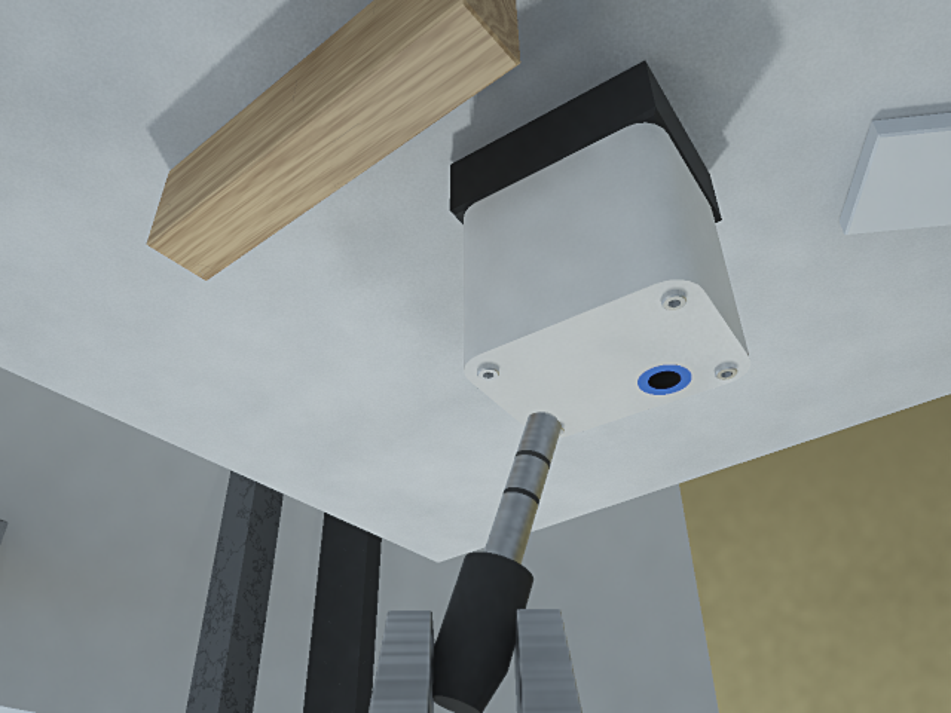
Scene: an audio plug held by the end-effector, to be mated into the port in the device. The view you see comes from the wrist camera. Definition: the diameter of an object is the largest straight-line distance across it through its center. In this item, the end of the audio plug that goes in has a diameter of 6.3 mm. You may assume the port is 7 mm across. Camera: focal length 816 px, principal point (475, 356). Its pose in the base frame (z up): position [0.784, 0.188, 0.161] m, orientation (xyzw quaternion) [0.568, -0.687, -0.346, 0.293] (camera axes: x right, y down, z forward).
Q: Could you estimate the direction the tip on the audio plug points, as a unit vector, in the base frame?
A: [-0.07, -0.30, -0.95]

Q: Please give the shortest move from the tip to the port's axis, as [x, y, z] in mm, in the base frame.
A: [-21.8, -24.0, 0.0]

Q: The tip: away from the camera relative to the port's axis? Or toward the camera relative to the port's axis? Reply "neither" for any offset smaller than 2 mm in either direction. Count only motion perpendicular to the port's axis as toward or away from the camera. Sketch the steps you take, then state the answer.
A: Tip at (545, 418), port at (664, 380)
Gap along the axis ≈ 19.9 mm
Pushed straight in, it lands at (539, 332)
Its miss has a component of 63.1 px toward the camera
Scale that way ≈ 2.84 px/mm
Offset = 63.1 / 2.84 = 22.2 mm
Final answer: Toward

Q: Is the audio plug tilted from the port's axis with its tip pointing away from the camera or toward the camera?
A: Away

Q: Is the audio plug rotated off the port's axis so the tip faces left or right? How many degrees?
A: 18 deg right

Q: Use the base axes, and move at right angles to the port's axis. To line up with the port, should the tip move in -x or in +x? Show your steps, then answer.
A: Move right ≈ 23.7 mm, along [0.02, -1.00, 0.00]
Move away from the camera ≈ 22.2 mm, along [-1.00, -0.02, 0.00]
x: 23.7 × 0.02 + 22.2 × -1.0 = -21.7 mm
Final answer: -x

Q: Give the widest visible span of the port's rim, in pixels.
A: 34

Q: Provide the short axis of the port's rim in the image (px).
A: 18

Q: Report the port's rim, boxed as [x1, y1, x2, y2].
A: [647, 370, 681, 389]

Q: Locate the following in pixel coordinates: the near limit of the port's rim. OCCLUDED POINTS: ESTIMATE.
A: (664, 370)

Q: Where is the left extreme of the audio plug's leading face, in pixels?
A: (534, 417)

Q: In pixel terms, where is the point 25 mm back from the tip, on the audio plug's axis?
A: (507, 541)

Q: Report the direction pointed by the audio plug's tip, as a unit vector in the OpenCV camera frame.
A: [0.30, -0.76, 0.58]

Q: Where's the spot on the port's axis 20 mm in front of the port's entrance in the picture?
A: (679, 463)
